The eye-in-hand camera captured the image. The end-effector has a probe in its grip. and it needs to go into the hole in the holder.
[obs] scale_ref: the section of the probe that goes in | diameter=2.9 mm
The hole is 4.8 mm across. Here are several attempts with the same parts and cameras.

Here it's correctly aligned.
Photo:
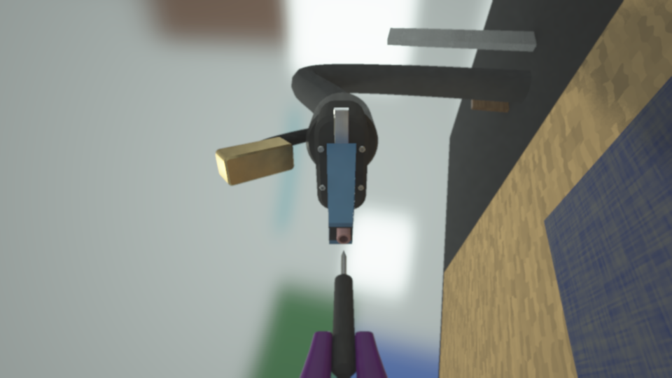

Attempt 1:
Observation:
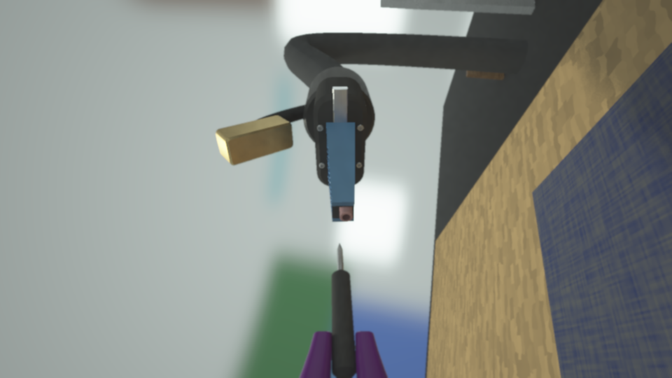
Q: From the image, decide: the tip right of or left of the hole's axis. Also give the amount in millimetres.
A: Left, 4.1 mm

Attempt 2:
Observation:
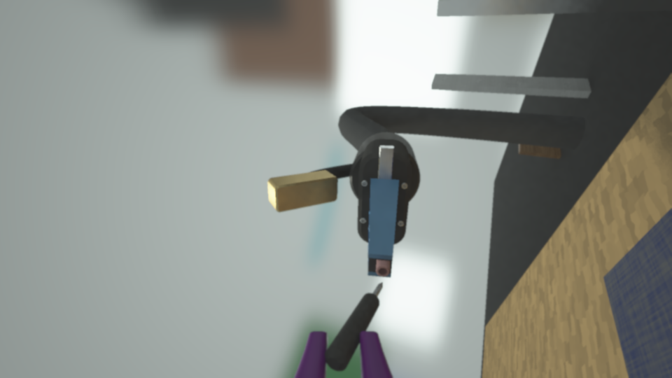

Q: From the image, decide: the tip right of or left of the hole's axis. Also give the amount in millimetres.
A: 0.0 mm

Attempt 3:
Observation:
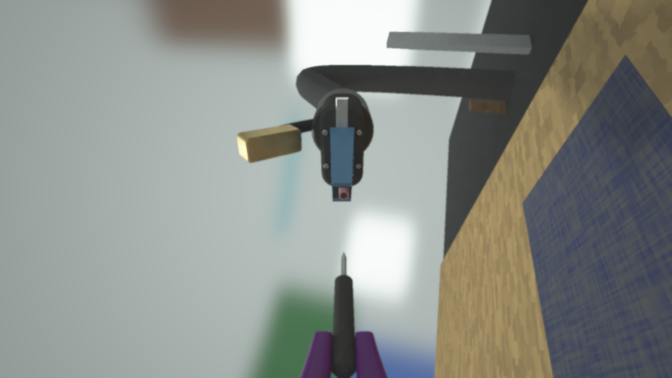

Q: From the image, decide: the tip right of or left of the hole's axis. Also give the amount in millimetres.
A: Left, 0.1 mm

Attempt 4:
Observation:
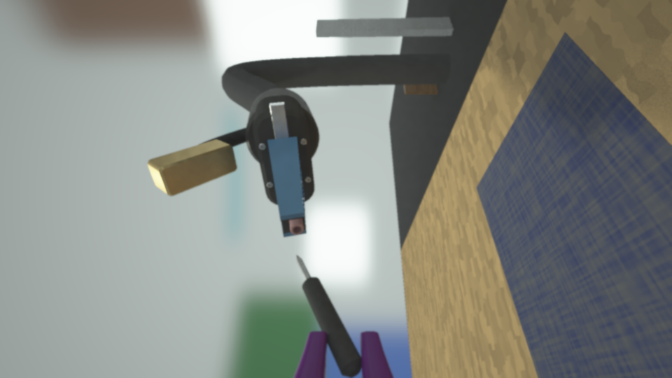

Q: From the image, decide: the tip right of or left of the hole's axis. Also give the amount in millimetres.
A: Left, 1.8 mm

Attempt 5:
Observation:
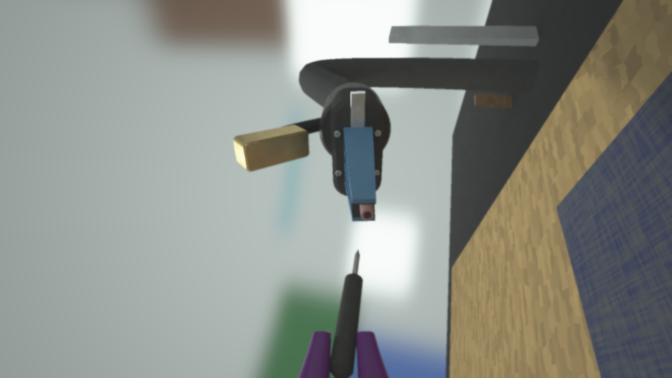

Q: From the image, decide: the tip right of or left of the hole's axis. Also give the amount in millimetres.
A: Left, 6.5 mm

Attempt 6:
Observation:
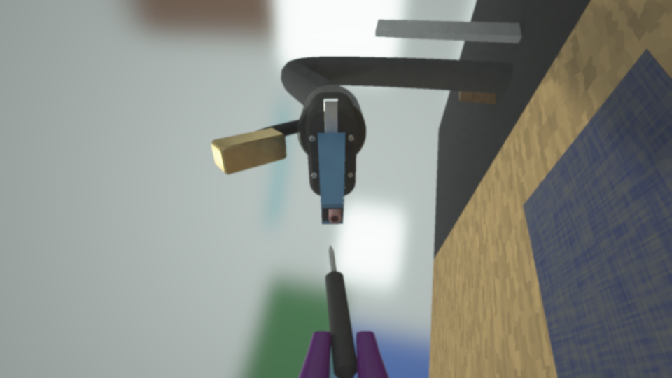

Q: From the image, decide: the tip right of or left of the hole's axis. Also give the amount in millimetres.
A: Left, 2.7 mm

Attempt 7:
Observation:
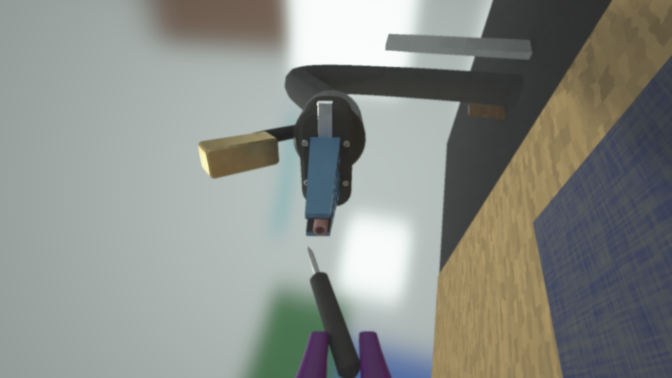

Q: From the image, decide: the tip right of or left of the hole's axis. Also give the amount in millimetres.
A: Left, 4.9 mm
